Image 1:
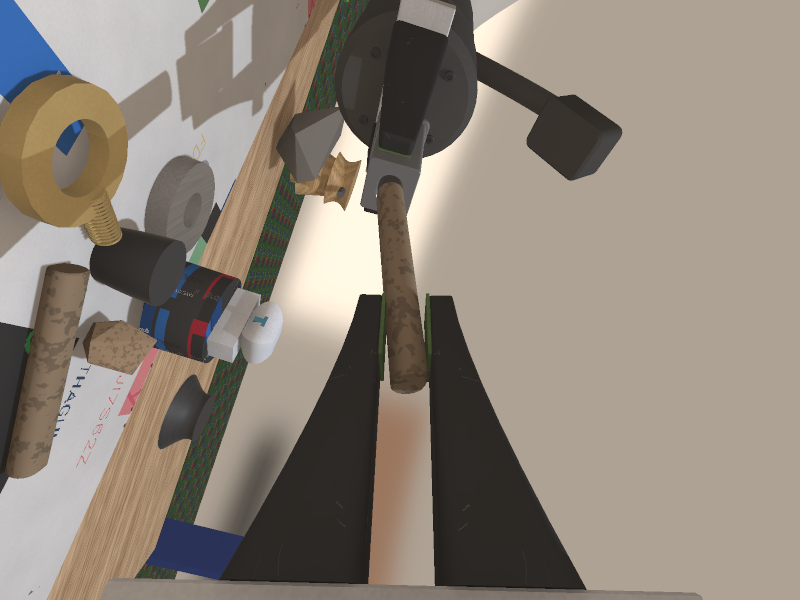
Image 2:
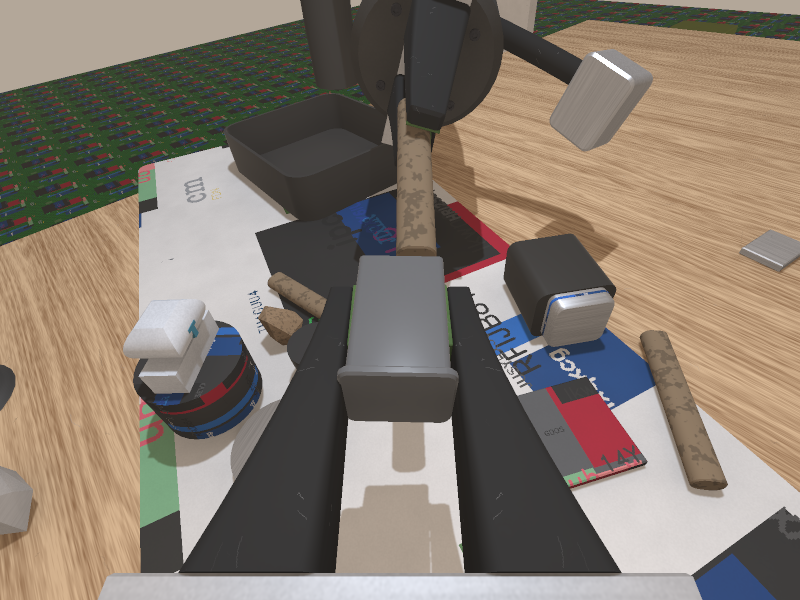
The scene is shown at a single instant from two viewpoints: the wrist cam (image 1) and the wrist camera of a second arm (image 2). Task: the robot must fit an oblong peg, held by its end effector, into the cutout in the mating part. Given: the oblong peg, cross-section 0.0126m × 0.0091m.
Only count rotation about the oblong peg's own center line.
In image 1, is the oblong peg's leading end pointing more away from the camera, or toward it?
Away
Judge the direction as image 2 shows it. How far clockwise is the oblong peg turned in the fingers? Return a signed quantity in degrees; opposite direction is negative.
-12.0
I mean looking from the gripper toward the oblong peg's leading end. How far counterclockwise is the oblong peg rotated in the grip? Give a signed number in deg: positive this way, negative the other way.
-12.0
